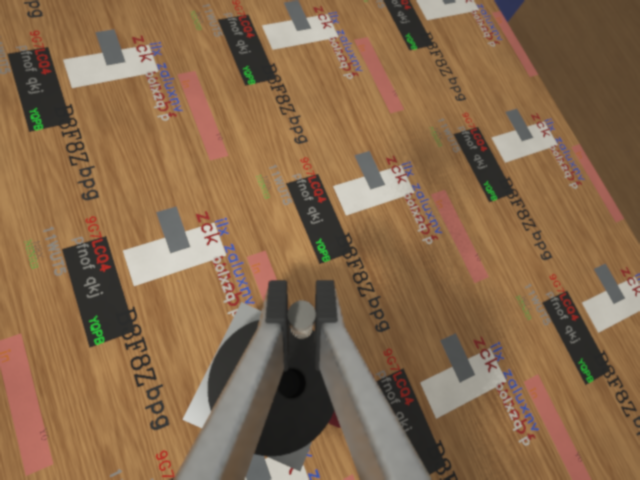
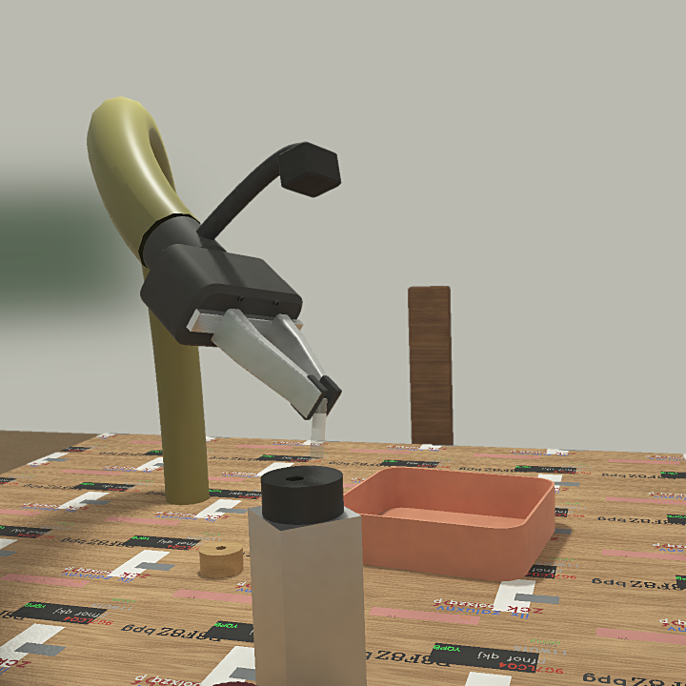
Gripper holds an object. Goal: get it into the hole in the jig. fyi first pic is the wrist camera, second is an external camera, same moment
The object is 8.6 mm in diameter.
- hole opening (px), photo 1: [292, 383]
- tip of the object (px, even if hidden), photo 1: [301, 327]
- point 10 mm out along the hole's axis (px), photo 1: [295, 383]
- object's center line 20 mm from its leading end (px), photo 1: [301, 321]
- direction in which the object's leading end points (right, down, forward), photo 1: [-0.04, 0.30, 0.95]
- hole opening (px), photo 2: [294, 478]
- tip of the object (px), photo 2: [316, 457]
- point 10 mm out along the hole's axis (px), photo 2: [294, 463]
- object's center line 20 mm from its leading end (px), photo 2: [318, 426]
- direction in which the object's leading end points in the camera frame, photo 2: [-0.06, 1.00, -0.01]
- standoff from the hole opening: 0.0165 m
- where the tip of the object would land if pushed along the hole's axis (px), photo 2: [317, 483]
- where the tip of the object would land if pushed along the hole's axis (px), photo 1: [295, 331]
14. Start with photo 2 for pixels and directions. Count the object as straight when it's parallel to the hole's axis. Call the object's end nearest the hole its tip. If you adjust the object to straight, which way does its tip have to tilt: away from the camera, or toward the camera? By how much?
Away from the camera, 7 degrees
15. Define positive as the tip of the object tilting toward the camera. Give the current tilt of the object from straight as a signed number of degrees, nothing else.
7
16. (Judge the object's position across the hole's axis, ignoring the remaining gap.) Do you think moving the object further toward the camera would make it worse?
Yes
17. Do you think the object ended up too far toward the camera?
Yes
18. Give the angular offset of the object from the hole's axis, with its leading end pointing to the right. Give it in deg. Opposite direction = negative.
-6
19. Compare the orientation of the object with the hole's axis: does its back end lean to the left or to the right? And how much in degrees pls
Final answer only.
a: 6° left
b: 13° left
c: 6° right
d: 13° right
c
